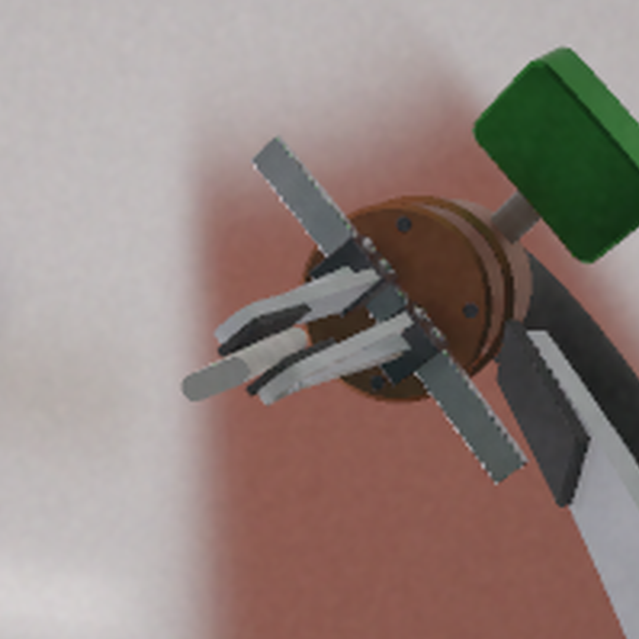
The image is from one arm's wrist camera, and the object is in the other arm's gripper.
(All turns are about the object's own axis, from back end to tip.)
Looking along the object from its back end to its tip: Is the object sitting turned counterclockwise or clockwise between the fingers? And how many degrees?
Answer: 15.5 deg counterclockwise
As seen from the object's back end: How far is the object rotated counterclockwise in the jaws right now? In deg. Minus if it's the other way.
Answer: 15.5
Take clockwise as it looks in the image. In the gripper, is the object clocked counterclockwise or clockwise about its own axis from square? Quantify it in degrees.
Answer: 15.5 deg clockwise
